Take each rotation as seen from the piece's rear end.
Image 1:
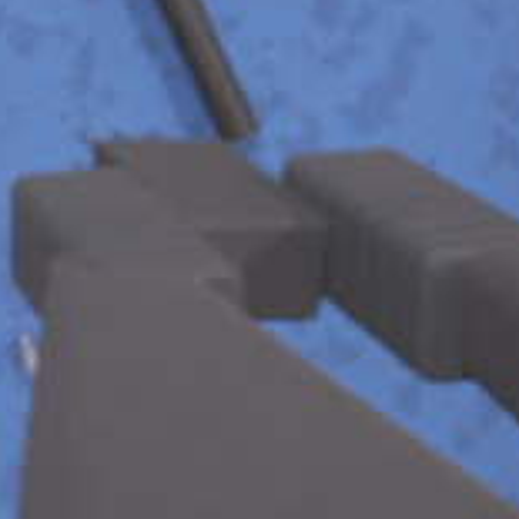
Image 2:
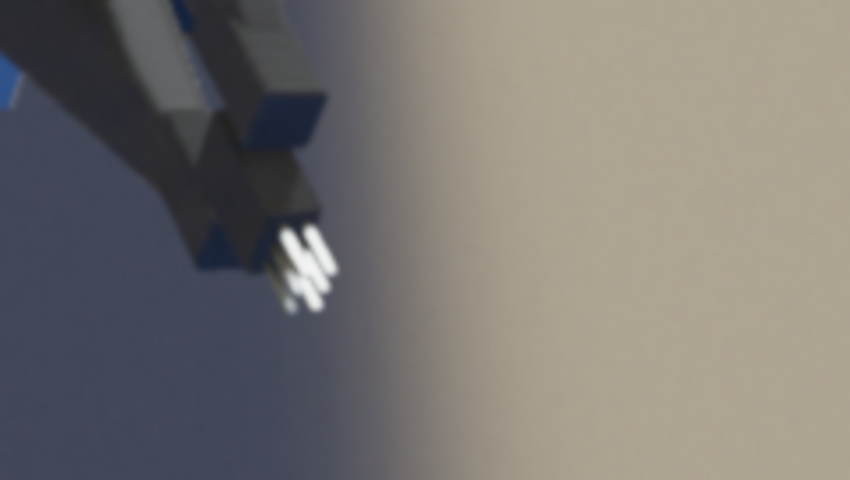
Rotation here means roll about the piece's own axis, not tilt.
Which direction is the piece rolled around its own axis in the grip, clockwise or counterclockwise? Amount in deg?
Clockwise, 5°

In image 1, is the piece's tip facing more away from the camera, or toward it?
Away
